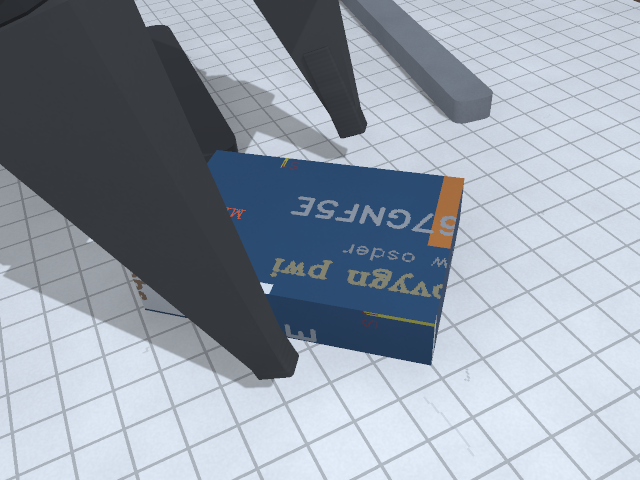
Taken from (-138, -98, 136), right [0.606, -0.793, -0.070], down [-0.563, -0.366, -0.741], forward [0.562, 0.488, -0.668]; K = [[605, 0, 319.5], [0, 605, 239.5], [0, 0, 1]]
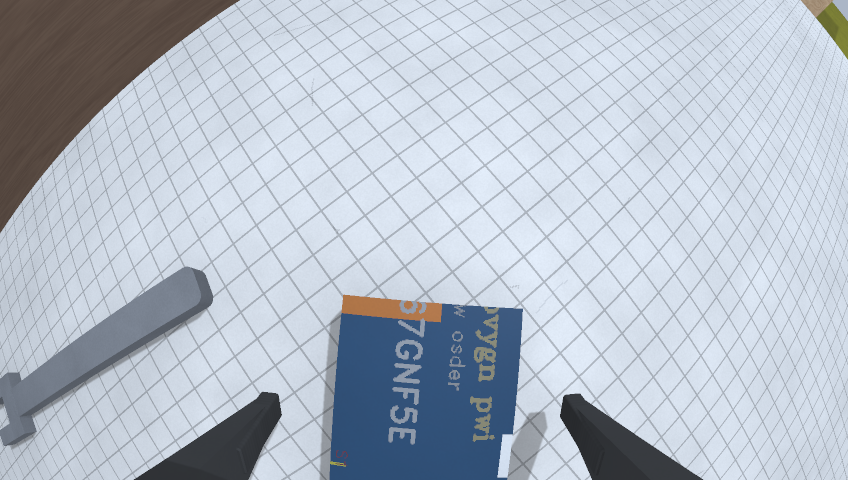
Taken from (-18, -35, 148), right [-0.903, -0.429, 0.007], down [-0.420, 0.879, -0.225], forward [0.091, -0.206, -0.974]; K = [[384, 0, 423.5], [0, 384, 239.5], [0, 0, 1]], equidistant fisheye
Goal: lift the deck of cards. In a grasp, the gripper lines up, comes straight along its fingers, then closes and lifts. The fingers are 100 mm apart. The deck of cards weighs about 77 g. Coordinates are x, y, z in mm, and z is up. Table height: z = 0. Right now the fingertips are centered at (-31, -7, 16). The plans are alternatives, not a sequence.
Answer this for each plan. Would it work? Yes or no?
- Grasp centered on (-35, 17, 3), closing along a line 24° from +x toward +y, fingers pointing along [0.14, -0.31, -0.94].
Yes
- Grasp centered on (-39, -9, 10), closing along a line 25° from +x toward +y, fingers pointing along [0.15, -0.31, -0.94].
Yes
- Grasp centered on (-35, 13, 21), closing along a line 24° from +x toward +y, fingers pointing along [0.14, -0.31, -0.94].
No
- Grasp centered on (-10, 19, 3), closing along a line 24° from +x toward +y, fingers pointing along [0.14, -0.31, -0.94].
No
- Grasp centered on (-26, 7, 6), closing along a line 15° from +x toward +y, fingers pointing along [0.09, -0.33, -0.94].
Yes
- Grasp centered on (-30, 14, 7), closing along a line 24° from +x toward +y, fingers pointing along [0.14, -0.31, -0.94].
Yes
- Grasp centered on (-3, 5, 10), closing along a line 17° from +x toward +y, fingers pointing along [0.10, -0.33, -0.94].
No
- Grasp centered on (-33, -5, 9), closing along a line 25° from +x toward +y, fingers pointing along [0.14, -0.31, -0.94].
Yes
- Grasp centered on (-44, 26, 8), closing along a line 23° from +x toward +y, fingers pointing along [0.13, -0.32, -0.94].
Yes
